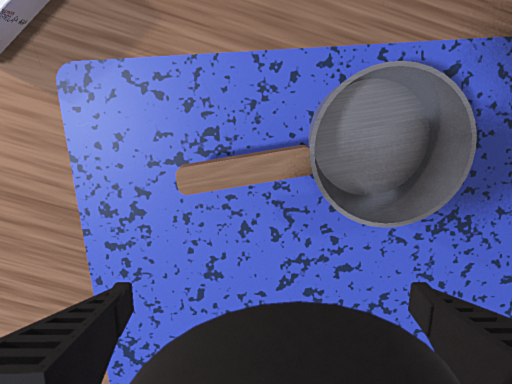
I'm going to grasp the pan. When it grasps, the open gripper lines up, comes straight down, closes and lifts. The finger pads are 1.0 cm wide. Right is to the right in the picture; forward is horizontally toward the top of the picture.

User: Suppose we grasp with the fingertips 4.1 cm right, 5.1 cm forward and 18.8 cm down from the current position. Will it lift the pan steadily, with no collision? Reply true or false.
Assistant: false
